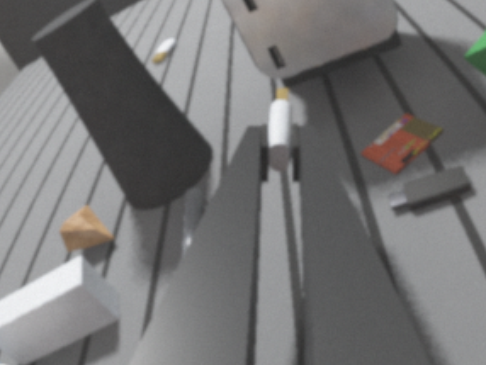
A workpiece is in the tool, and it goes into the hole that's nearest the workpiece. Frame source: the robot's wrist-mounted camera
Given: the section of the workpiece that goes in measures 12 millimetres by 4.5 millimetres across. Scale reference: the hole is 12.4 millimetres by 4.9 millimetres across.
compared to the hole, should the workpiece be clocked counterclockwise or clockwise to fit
counterclockwise
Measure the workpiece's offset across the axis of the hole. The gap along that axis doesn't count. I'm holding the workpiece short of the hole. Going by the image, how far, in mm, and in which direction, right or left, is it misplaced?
3 mm, right
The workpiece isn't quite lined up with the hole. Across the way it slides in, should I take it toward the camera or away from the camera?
toward
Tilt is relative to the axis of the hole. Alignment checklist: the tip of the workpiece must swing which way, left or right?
left
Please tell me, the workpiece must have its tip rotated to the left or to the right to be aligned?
To the left.
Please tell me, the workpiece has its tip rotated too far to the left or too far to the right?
Too far to the right.
